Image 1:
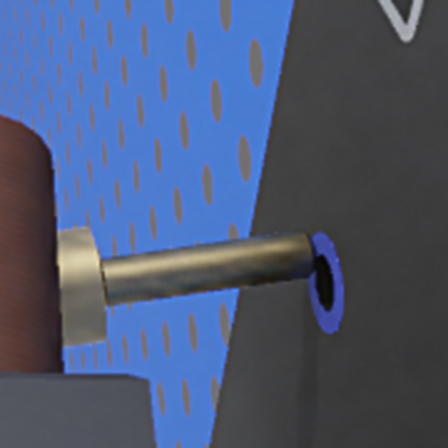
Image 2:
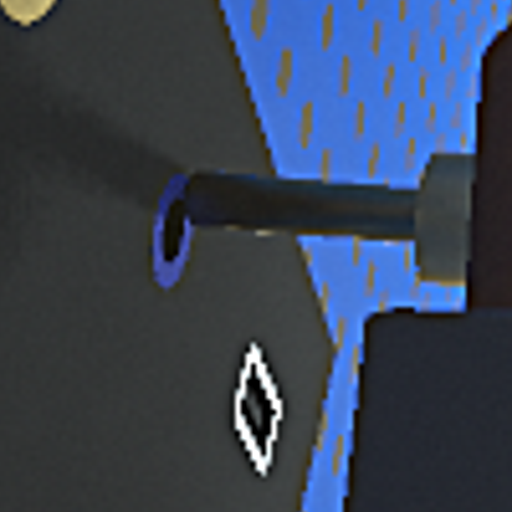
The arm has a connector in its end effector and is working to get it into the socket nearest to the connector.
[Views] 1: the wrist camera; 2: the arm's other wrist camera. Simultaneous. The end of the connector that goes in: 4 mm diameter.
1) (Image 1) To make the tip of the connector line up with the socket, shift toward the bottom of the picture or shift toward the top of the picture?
down
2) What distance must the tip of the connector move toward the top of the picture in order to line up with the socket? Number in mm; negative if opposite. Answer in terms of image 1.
-2.5
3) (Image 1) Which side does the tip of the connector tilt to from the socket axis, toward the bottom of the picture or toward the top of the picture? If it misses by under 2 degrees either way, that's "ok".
up
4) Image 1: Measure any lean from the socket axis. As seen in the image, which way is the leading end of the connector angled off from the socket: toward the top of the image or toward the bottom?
top
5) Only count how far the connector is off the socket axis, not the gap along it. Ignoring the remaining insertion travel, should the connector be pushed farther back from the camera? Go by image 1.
No.
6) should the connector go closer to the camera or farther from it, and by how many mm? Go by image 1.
closer to the camera, 1.6 mm
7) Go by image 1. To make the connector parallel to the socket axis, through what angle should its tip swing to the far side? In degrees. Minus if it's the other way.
+2
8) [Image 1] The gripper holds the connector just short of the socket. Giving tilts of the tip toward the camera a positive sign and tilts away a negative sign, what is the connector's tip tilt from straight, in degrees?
+2°
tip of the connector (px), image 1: (311, 252)
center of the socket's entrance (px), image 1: (324, 283)
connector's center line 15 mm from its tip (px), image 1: (131, 278)
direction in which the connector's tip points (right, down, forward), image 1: [0.99, -0.14, 0.05]
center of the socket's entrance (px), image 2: (173, 230)
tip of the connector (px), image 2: (188, 198)
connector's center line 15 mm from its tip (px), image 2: (389, 213)
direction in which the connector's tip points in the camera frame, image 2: [-0.99, -0.06, 0.13]
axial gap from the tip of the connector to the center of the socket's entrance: 0.2 mm
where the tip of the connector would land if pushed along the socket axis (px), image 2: (185, 197)
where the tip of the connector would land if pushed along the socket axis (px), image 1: (314, 252)
